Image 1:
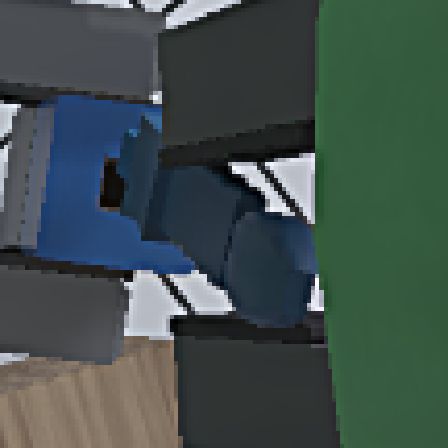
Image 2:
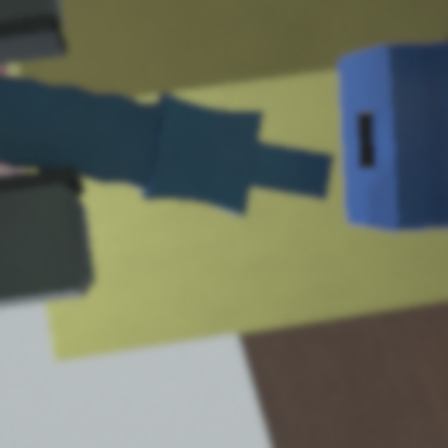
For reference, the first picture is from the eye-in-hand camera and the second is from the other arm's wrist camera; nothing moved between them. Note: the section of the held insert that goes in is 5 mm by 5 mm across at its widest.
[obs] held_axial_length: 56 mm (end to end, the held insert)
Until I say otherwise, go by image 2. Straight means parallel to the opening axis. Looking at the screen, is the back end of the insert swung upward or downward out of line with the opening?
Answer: upward
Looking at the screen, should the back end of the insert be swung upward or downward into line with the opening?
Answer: downward
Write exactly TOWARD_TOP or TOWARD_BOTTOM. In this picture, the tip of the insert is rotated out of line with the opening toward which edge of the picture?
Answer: TOWARD_BOTTOM
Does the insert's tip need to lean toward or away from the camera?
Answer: It needs to lean toward the camera.
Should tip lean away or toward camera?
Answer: toward
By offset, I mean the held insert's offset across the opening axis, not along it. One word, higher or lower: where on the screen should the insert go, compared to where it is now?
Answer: higher
